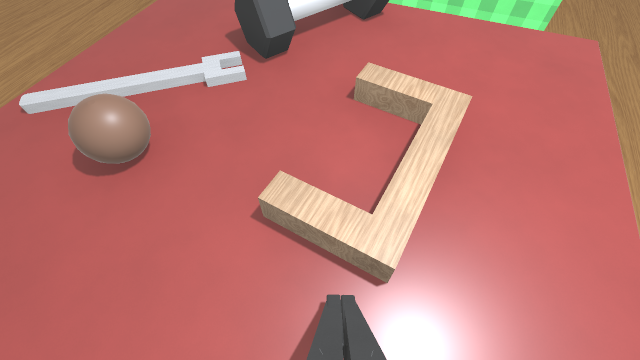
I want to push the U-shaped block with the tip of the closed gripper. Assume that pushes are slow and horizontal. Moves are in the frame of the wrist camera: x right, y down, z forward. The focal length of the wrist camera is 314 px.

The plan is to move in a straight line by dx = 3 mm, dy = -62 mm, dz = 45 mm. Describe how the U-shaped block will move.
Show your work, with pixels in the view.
The push goes from (340, 302) to (341, 189).
In the view, it goes mostly up.
The center of mass is at (392, 158).
The push's line passes left of the center of mass.
Pushing up, left of the center of mass, turns it clockwise.
Answer: It slides, and turns clockwise by about 10° (seen from above).
